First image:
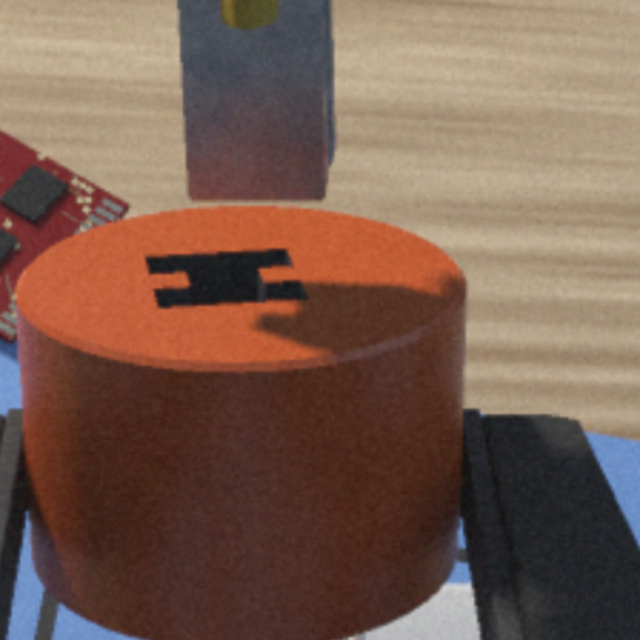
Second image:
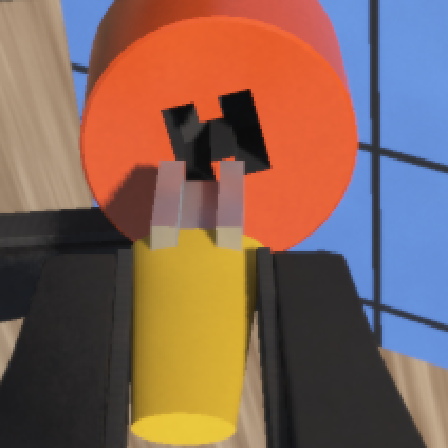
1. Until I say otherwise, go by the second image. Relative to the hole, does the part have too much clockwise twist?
Yes.
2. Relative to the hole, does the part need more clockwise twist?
No.
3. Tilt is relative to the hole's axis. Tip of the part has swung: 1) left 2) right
2
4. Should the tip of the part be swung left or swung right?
It should be swung left.
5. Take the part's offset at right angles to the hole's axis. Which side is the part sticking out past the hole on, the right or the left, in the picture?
left
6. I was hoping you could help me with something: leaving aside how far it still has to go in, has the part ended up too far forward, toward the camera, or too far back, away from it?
back
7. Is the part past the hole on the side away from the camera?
Yes
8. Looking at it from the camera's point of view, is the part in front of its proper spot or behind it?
behind
